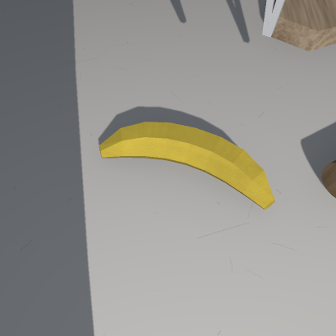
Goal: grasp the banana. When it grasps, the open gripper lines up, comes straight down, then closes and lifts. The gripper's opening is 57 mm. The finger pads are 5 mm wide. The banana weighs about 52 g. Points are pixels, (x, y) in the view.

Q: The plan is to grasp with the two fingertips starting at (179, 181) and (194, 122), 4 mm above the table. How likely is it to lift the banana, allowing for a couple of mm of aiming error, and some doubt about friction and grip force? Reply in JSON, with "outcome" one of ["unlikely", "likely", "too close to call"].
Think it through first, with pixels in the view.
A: Way in: clear.
The fingers overlap it by 21 mm from their tips.
Width at the pads: 29 mm
Once gripped, the pads press on it head-on.
Weight: about 52 g
Center of mass: (188, 153), 2 mm horizontally from the middle of where it's gripped
The pads can hold that.
Answer: {"outcome": "likely"}
